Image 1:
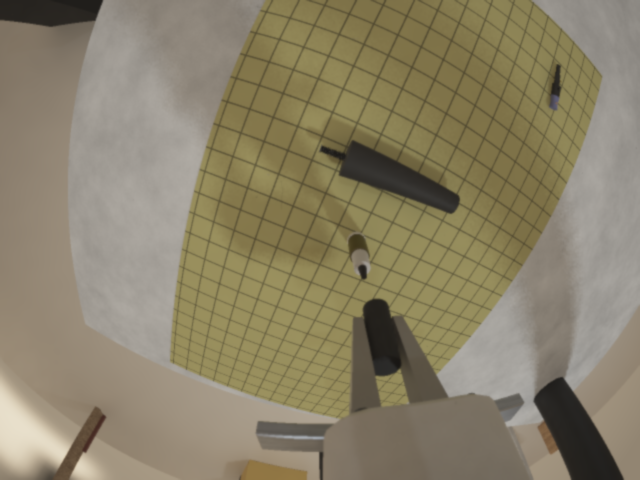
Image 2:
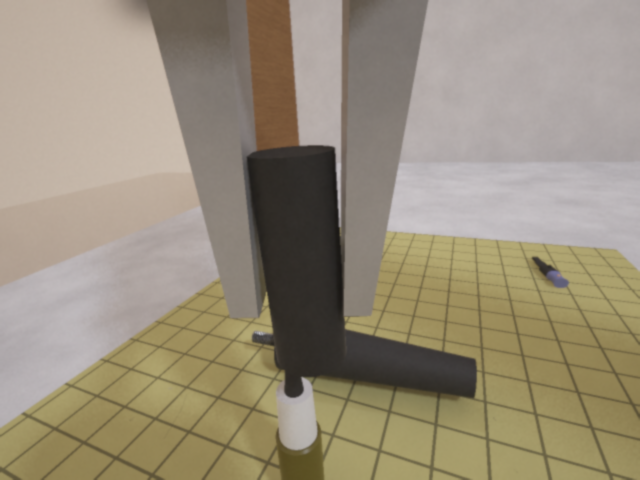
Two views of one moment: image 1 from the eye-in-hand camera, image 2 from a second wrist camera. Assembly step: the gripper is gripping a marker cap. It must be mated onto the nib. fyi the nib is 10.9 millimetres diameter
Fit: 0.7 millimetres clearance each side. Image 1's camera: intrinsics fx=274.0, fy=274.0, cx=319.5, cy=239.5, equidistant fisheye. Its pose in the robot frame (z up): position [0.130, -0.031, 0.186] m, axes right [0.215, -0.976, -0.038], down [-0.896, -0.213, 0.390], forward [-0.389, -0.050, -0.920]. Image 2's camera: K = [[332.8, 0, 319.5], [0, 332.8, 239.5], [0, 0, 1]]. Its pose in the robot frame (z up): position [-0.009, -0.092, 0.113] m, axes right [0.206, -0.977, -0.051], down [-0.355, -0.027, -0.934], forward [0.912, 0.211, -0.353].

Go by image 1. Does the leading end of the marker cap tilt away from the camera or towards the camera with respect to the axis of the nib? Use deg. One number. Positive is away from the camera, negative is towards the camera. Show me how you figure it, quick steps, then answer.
Leading end at [375, 308]
30 mm back along its center line: [382, 348]
If it were straight, that would be at [383, 347]
The difference has a component of 0.7 px away from the camera
At about 1.44 px/mm, that's 0.7 / 1.44 = 0.5 mm
Its back end leans asin(0.5 / 30) = 1° that way, so its leading end points towards the camera
So: -1
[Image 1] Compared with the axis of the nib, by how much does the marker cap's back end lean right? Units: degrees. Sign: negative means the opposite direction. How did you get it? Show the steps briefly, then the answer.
Leading end at [375, 308]
30 mm back along its center line: [382, 348]
If it were straight, that would be at [383, 347]
The difference has a component of 1.8 px left
At about 2.16 px/mm, that's 1.8 / 2.16 = 0.8 mm
Its back end leans asin(0.8 / 30) = 2° that way, so its leading end points right
So: -2
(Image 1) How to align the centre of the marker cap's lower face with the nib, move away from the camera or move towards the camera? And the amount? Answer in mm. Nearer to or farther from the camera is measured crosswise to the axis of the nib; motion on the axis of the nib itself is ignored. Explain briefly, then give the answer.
Image 1: leading end at [375, 308], nib at [364, 277]
Image 2: leading end at [311, 352], nib at [291, 359]
Let g be the gap along the axis, d the offset away from image 1's camera, and s the offset to the right in image 1
s ≈ 2.7 mm
In image 1 it looks 18.4 mm out along the axis: 0.52 g + 0.85 d - 0.01 s = 18.4
In image 2 it looks 0.8 mm out along the axis: 0.77 g - 0.64 d + 0.08 s = 0.8
Solving: g = 12.4 mm, d = 14.1 mm
So: 14.1 mm towards
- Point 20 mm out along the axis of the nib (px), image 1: [368, 297]
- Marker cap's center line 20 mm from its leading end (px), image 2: [302, 267]
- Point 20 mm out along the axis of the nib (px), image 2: [284, 291]
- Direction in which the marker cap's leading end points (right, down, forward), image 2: [0.07, 0.92, 0.37]
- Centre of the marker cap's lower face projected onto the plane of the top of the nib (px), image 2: [314, 397]
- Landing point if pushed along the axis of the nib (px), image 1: [372, 295]
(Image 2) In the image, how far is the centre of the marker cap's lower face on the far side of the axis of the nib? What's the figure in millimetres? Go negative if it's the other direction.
-13.4
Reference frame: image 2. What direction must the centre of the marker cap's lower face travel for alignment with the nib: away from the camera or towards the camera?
Away
